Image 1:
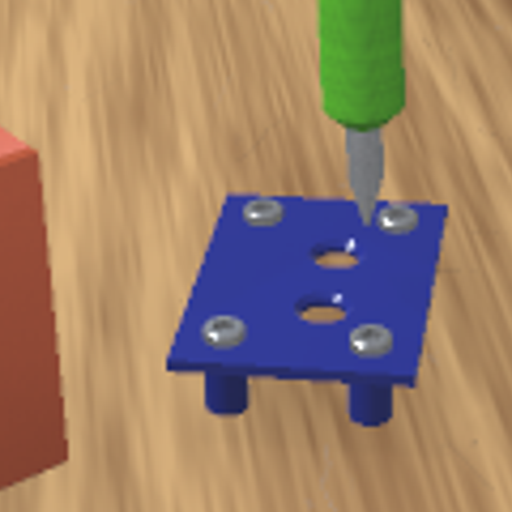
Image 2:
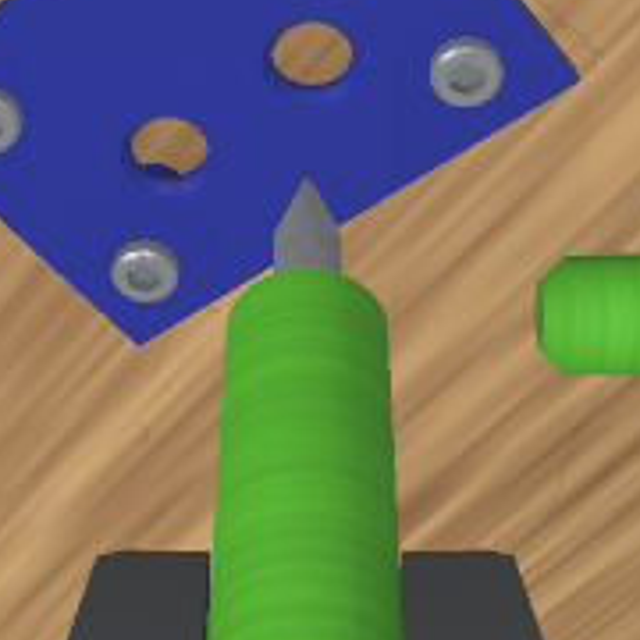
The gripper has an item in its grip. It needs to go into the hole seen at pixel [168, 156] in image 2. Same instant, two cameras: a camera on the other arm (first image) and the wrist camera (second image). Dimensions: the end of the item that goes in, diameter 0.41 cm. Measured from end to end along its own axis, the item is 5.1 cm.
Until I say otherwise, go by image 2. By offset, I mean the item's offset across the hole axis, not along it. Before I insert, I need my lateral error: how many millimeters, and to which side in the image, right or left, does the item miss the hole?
9 mm, right
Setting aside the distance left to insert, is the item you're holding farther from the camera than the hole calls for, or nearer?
Nearer
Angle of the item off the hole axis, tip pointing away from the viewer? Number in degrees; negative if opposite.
2
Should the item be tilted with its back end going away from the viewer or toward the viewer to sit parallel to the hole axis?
Away
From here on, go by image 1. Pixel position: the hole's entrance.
(323, 307)
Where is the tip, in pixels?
(367, 224)
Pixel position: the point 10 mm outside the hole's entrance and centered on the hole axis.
(321, 230)
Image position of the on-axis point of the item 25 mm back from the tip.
(360, 21)
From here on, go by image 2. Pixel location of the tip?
(307, 183)
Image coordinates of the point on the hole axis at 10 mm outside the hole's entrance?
(158, 248)
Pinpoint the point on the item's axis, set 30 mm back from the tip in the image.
(306, 519)
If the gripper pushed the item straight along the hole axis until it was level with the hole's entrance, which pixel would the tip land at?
(307, 129)
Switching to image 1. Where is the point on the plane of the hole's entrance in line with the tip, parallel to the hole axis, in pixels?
(367, 269)
